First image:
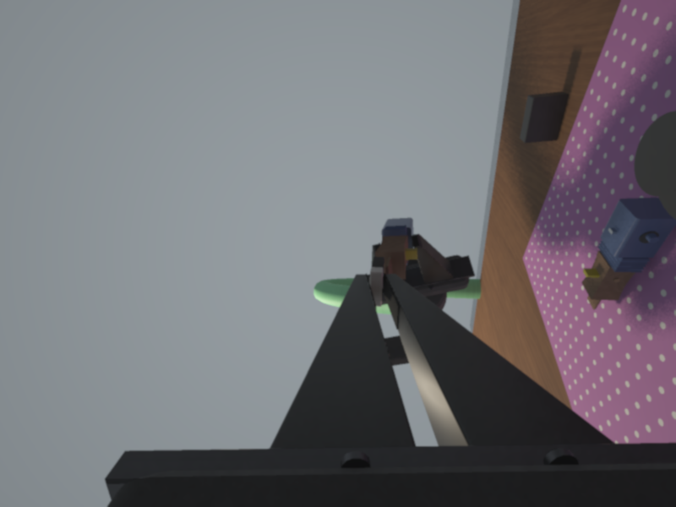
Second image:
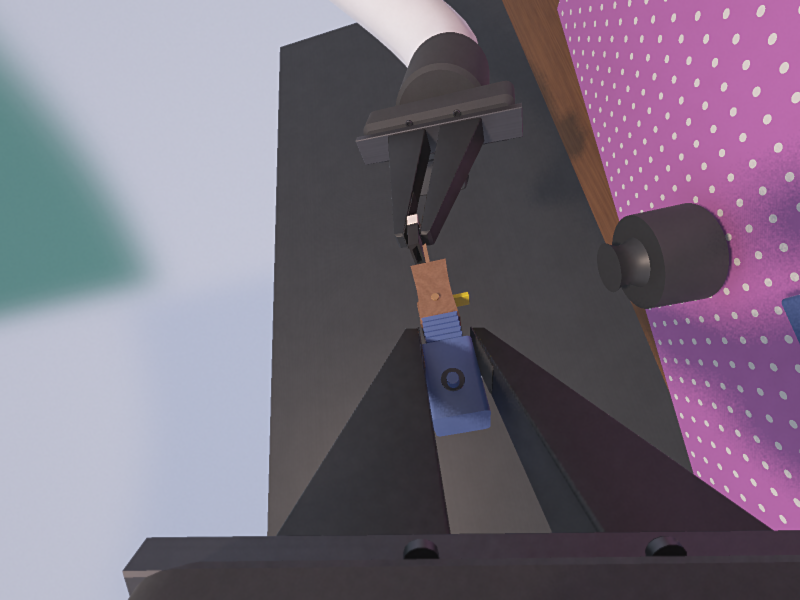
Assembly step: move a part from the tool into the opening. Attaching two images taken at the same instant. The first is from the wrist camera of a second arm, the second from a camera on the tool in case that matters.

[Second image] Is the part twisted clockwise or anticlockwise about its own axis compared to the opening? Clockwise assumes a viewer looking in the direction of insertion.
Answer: Clockwise

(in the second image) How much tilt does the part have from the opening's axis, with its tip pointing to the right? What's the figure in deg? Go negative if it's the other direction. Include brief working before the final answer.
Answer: Tip at (425, 251)
50 mm back along its center line: (442, 332)
If it were straight, that would be at (431, 332)
The difference has a component of 11.0 px to the right
At about 2.29 px/mm, that's 11.0 / 2.29 = 4.8 mm
Its tail end leans asin(4.8 / 50) = 6° that way, so its tip points to the left
Answer: -6

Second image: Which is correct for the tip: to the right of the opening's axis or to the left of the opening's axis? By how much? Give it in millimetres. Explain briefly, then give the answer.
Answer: Tip at (425, 251), opening at (417, 255)
Gap along the axis ≈ 0.5 mm
Pushed straight in, it lands at (425, 251)
Its miss has a component of 8.1 px to the right
Scale that way ≈ 1.89 px/mm
Offset = 8.1 / 1.89 = 4.3 mm
Answer: Right, 4.3 mm

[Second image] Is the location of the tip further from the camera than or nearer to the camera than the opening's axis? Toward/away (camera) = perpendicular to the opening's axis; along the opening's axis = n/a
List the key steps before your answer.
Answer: The second image: tip at (425, 251), opening at (417, 255)
The first image: tip at (387, 276), opening at (378, 272)
Let g be the gap along the axis, d the offset away from the second image's camera, and s the offset to the right in the second image
s ≈ 4.3 mm
In the second image it looks -1.9 mm out along the axis: 0.71 g + 0.71 d - 0.01 s = -1.9
In the first image it looks -1.4 mm out along the axis: 0.35 g + 0.89 d + 0.29 s = -1.4
Solving: g = 0.6 mm, d = -3.2 mm
Answer: Nearer

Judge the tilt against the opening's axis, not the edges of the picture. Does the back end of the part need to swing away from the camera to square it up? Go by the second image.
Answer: No

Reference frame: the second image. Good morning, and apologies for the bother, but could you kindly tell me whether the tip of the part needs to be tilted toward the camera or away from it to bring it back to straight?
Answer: Away
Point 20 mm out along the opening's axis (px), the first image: (380, 260)
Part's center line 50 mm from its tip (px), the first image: (395, 247)
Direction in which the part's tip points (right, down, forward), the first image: [-0.27, 0.33, -0.91]
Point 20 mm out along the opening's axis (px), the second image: (419, 284)
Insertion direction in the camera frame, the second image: [-0.01, -0.78, 0.62]
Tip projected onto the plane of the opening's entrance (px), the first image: (387, 276)

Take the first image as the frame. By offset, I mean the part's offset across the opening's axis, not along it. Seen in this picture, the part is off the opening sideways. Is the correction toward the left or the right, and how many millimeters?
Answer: Toward the left, 4.9 mm

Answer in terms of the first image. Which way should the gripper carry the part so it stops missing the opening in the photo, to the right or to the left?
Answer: It should carry it to the left.
